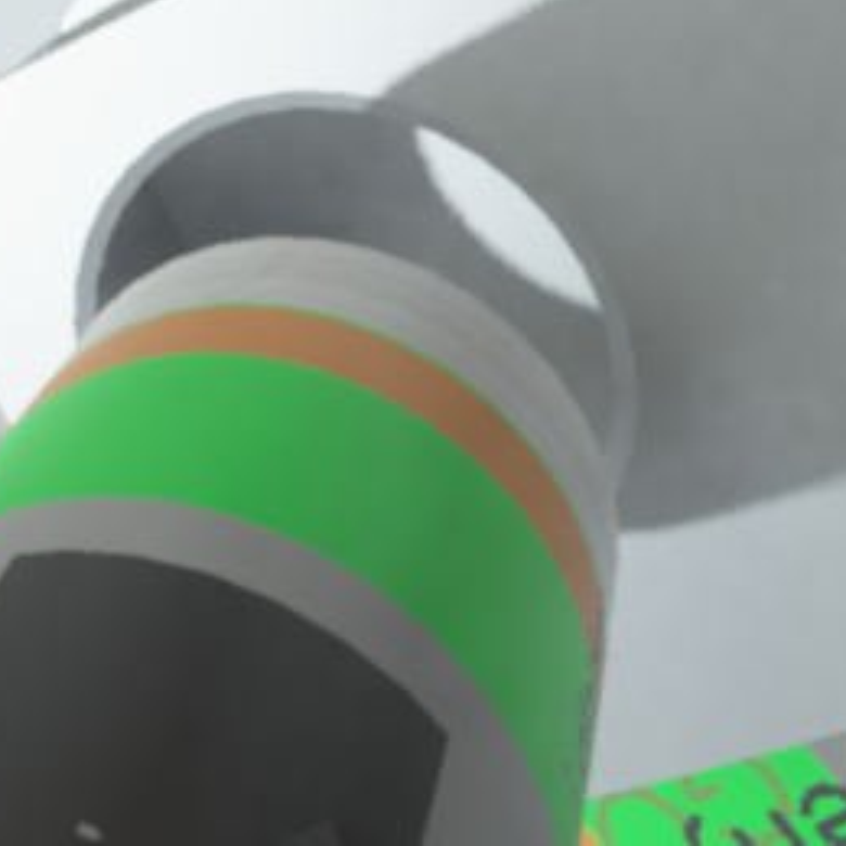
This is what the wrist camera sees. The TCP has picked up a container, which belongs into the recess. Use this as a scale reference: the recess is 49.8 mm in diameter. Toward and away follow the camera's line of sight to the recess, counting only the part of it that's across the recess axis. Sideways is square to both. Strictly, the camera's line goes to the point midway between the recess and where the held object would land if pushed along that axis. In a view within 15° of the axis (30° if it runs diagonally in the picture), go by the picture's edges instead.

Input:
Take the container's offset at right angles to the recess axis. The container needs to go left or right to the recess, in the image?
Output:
Left
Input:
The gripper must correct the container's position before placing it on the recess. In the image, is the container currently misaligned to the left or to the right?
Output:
To the right
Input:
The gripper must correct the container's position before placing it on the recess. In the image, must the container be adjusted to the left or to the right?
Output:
To the left
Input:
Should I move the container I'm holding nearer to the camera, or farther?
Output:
I should move it farther.
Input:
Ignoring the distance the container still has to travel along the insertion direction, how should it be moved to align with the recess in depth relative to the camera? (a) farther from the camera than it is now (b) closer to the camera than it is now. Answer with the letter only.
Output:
a
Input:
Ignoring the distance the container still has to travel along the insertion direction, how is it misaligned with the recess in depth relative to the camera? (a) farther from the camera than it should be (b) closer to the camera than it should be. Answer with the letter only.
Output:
b
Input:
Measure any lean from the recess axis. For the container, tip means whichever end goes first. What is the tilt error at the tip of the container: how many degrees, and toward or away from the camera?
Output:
3° away from the camera
